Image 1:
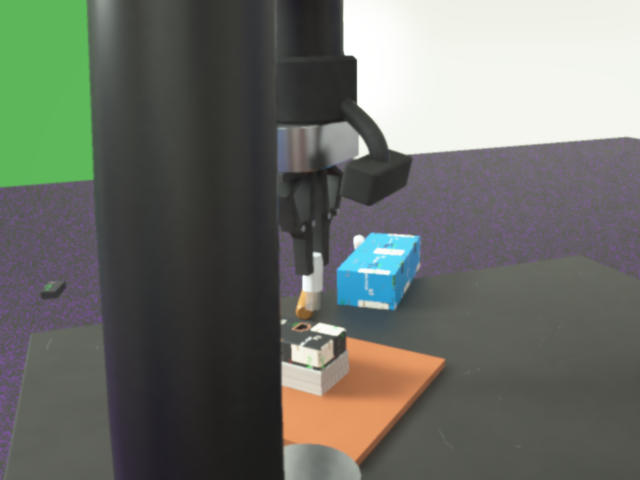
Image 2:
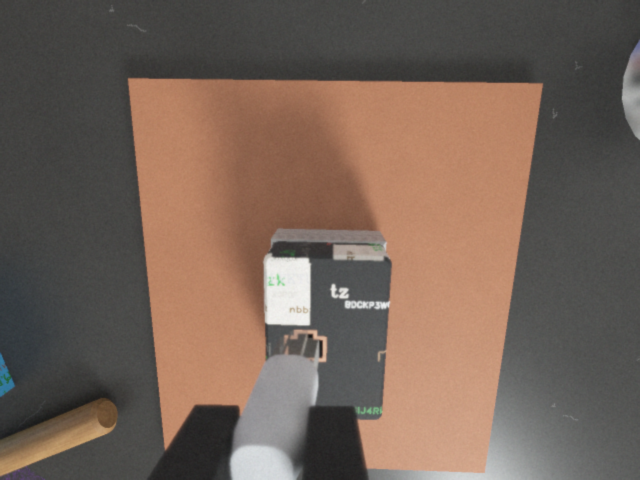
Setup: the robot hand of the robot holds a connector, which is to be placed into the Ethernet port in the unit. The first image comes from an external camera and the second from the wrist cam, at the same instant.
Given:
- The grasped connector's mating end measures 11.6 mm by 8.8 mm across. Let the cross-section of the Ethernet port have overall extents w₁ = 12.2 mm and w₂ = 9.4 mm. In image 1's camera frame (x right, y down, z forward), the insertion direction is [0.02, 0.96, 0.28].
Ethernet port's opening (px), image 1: [301, 327]
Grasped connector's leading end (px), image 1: [312, 308]
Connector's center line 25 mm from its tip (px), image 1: [312, 277]
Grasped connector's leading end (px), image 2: [299, 347]
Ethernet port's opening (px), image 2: [305, 348]
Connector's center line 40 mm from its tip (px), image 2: [266, 456]
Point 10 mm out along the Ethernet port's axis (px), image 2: [303, 364]
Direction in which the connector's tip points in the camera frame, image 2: [0.10, -0.24, 0.97]
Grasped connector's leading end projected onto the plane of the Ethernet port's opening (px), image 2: [304, 320]
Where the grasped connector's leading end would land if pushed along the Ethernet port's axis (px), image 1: [313, 329]
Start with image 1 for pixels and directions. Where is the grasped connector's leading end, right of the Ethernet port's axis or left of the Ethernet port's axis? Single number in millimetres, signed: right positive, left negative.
9.3
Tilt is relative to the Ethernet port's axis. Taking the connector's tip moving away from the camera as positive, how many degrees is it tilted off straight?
-3°
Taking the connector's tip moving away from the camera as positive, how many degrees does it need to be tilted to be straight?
3°
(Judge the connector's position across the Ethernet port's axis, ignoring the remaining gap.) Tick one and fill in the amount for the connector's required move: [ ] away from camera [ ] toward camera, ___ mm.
Away from camera, 5.2 mm
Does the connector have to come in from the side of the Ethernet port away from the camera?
No
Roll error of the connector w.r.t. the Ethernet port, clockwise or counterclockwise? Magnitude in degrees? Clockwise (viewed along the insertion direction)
Counterclockwise, 2°
